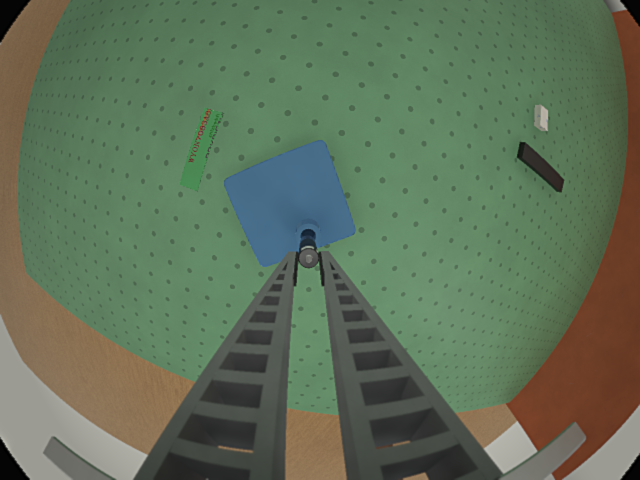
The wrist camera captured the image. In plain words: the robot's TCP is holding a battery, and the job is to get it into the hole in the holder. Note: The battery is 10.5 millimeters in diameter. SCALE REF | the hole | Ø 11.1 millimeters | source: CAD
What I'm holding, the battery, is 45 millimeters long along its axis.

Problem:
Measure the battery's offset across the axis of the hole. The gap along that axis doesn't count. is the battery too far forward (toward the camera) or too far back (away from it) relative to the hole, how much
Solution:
too far back, 2.3 mm

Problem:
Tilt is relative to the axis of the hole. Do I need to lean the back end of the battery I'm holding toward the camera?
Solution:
No.
